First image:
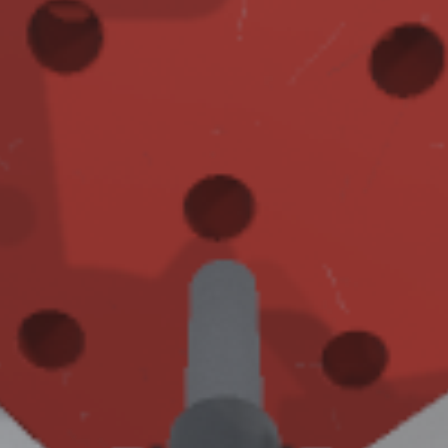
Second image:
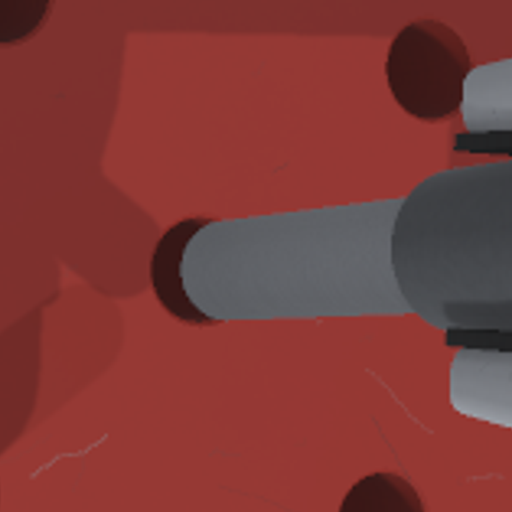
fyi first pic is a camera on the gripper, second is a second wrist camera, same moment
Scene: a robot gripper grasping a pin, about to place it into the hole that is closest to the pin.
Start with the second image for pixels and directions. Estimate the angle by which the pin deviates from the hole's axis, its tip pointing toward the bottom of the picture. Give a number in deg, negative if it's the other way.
3
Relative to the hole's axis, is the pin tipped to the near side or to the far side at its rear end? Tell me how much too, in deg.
0 deg
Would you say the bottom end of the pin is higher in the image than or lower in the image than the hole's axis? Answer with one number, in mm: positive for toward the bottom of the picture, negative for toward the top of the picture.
-0.1
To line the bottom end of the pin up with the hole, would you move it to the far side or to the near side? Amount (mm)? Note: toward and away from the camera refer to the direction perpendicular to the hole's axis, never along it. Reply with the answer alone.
5.3 mm to the far side
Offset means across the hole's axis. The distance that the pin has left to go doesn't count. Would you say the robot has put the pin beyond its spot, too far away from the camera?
No
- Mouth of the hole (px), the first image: (218, 209)
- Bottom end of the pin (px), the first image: (223, 289)
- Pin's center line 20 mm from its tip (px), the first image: (223, 357)
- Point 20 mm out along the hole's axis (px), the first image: (226, 265)
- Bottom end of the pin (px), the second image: (226, 270)
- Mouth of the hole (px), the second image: (201, 269)
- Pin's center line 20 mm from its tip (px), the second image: (330, 262)
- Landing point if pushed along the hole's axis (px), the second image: (153, 267)
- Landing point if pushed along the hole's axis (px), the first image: (217, 241)
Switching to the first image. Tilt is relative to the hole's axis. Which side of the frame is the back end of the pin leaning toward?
Left
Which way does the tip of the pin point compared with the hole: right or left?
Right
